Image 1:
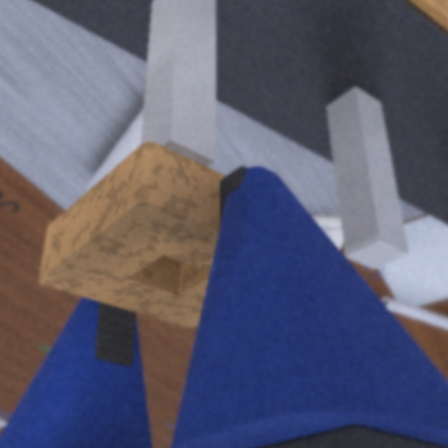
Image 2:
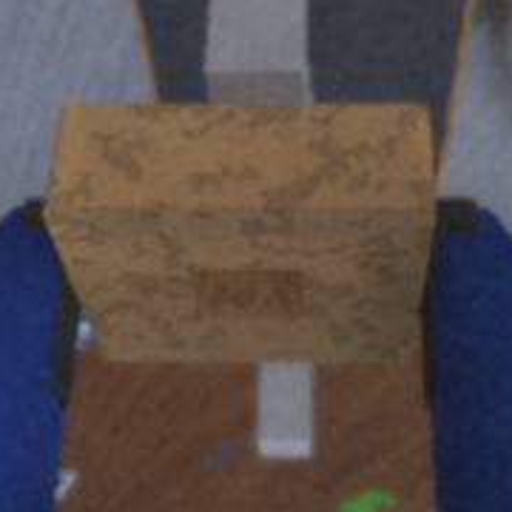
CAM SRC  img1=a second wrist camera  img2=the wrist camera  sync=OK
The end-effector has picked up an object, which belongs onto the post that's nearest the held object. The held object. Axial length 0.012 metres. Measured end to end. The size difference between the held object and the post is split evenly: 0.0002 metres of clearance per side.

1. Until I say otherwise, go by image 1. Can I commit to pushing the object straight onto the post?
Yes. It's lined up and straight, so guide it straight on.
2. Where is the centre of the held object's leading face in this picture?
[173, 220]
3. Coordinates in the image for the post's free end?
[176, 164]
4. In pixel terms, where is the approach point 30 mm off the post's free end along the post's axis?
[171, 302]
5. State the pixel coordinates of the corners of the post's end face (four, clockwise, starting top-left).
[138, 166], [170, 139], [215, 161], [182, 185]
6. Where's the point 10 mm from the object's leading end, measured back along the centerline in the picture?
[171, 268]
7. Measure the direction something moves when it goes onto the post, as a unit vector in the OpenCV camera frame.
[0.01, -0.84, 0.55]
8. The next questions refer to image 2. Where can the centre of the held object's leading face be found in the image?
[252, 198]
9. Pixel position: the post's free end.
[256, 100]
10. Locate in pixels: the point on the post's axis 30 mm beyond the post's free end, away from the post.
[246, 339]
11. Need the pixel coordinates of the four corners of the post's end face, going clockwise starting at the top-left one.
[204, 71], [303, 71], [304, 127], [213, 127]
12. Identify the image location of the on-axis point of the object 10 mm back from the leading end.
[248, 280]
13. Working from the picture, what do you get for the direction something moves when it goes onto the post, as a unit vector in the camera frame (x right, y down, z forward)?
[0.01, -0.84, 0.55]
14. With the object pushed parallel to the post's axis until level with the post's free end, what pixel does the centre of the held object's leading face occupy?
[256, 99]
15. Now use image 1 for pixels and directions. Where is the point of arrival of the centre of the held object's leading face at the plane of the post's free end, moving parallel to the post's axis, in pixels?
[176, 163]
